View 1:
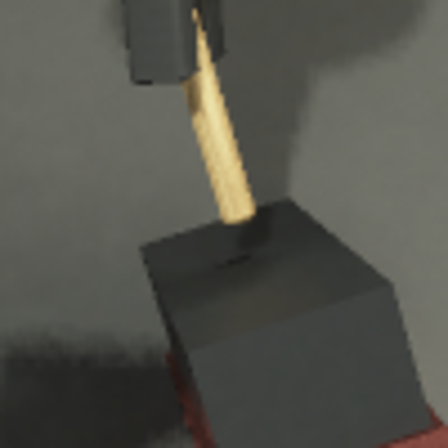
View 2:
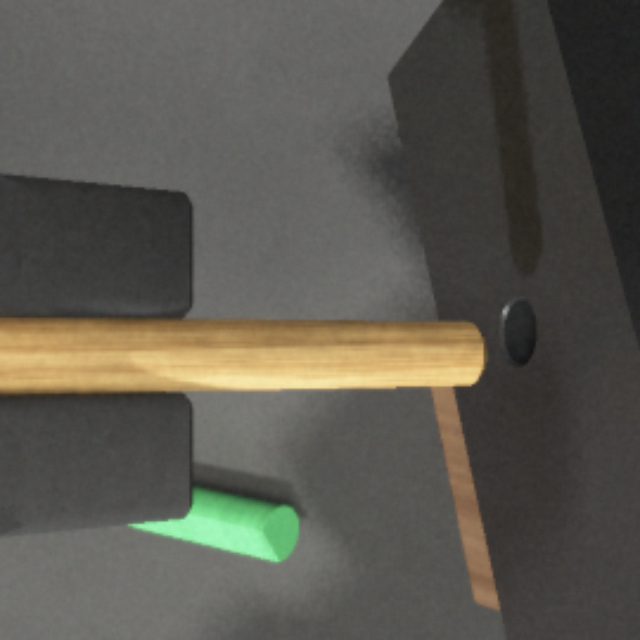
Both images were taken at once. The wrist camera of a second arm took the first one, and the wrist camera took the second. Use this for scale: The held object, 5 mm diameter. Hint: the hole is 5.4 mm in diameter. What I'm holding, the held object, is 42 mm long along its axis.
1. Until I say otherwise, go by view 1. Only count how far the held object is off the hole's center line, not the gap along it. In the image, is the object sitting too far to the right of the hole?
Yes
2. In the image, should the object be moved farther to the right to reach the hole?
No
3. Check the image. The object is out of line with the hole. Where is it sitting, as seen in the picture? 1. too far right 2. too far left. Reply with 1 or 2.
1
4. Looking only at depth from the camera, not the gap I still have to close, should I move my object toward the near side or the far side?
Toward the far side.
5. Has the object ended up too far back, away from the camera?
No
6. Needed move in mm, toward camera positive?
-3 mm
